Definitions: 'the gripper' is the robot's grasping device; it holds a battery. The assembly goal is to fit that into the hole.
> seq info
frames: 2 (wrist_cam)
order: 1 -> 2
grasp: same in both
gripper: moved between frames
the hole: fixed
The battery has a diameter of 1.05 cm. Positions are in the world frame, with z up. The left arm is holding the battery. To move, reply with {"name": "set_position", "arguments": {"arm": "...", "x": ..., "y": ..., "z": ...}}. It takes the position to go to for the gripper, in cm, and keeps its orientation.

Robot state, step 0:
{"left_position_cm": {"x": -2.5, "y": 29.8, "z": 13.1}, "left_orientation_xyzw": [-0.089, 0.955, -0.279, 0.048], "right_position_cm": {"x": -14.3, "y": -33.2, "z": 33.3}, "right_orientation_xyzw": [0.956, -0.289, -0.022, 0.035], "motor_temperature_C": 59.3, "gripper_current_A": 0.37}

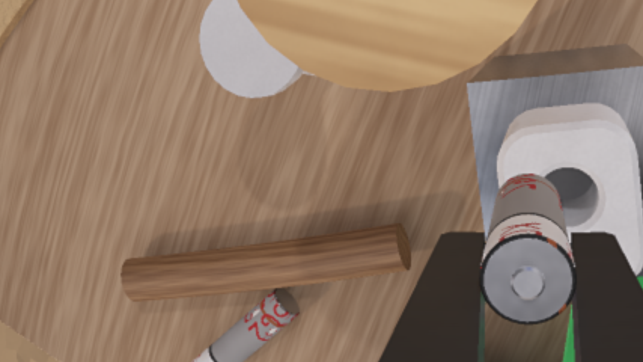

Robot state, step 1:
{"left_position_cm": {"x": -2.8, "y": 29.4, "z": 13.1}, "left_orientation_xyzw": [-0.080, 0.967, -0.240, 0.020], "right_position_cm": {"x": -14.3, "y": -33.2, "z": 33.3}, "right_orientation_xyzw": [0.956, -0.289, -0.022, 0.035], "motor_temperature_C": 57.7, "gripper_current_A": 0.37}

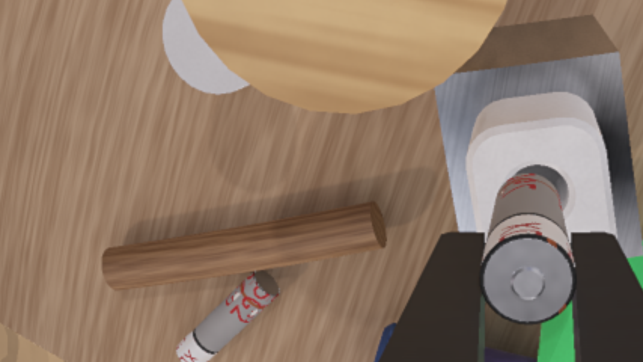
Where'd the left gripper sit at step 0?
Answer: {"x": -2.5, "y": 29.8, "z": 13.1}
